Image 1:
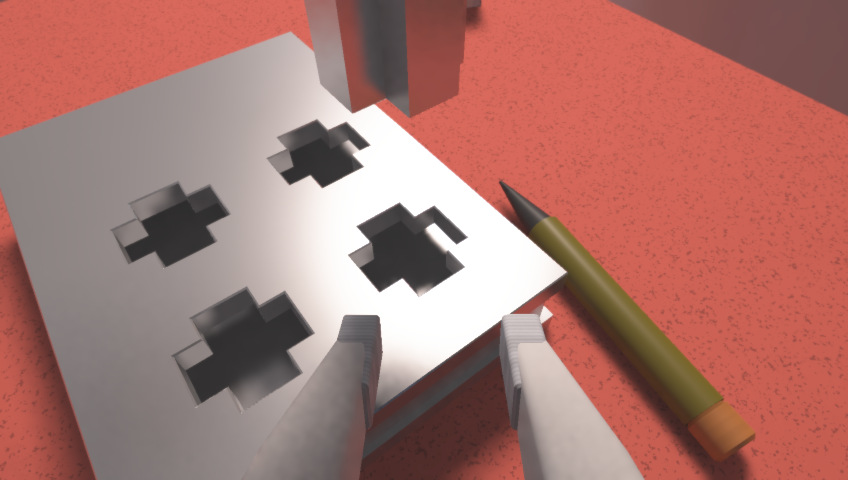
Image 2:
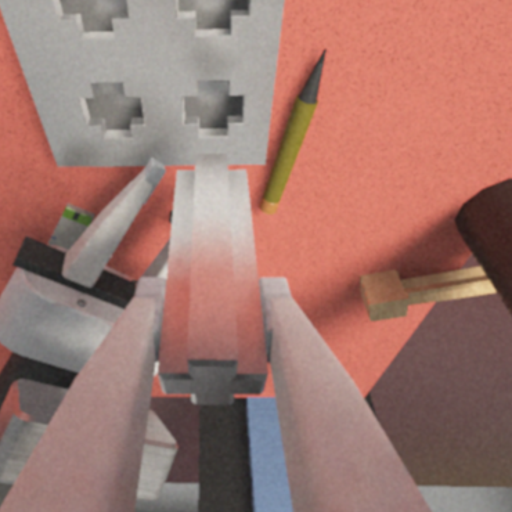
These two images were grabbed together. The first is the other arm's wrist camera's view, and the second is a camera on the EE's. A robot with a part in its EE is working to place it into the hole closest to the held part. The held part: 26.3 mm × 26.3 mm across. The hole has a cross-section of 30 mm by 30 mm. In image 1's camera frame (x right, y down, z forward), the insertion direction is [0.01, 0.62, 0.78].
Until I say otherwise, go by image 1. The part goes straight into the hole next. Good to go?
Yes. It's lined up and straight, so push it straight in.

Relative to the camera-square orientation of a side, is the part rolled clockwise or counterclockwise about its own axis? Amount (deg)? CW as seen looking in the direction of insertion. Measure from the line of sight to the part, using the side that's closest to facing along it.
33° counterclockwise

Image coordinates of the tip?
x=393, y=78

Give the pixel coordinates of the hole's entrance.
x=408, y=246

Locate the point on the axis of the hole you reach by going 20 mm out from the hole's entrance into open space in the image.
x=406, y=197

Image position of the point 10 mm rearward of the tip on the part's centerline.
x=390, y=31

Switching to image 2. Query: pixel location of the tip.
x=211, y=179

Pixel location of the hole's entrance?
x=213, y=110

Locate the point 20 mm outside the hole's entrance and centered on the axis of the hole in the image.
x=213, y=132

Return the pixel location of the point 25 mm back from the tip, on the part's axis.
x=211, y=225

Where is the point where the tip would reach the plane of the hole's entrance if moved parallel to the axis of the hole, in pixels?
x=211, y=110

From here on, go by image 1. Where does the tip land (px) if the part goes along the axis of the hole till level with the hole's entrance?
x=404, y=247

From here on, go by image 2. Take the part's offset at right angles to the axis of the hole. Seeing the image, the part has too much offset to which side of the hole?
The left

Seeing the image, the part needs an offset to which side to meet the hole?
The right
